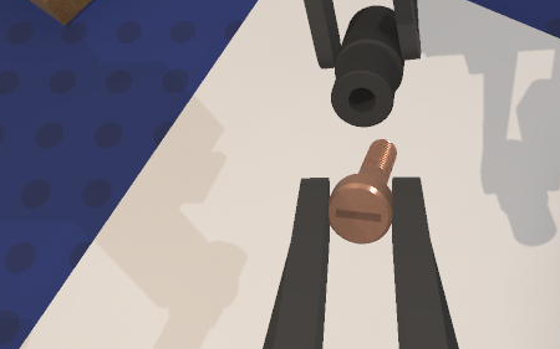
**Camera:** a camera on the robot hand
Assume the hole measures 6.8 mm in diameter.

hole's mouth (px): x=362, y=100
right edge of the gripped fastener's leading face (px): x=396, y=155
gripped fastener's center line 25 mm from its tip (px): x=359, y=212
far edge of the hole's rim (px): x=359, y=112
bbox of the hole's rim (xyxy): [348, 87, 375, 112]
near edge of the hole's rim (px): x=364, y=87
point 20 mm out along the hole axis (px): x=352, y=141
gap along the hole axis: 28 mm
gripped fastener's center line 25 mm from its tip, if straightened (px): x=371, y=228
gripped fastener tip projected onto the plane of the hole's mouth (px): x=392, y=91
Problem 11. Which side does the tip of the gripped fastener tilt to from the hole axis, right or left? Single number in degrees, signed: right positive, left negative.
+6
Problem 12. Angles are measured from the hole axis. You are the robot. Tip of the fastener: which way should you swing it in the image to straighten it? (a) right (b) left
b
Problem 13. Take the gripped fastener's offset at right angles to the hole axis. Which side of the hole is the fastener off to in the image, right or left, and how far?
Right, 7 mm
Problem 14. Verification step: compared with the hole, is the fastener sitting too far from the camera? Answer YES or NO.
NO
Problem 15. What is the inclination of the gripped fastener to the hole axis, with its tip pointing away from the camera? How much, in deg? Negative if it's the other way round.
+6
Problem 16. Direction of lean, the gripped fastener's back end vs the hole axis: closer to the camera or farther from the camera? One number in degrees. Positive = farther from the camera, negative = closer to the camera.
-6
